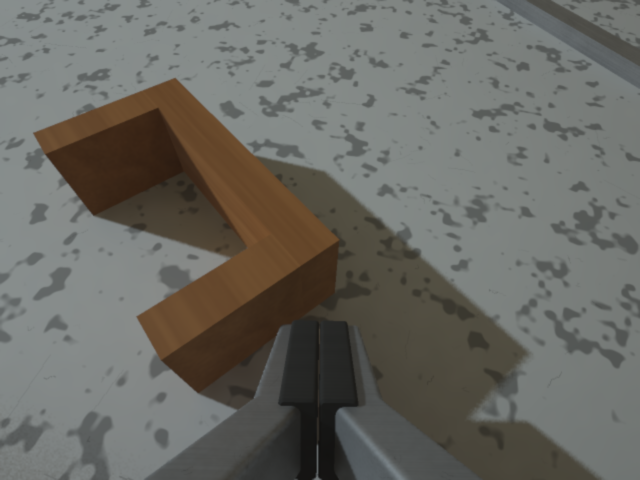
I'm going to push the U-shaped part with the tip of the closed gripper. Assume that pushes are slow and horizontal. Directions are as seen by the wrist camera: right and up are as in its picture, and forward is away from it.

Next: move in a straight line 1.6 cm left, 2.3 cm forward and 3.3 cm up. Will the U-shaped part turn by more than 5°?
Yes.

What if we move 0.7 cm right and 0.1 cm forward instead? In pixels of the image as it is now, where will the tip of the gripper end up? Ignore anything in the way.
(345, 349)

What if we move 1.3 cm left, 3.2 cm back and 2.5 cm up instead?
(251, 269)
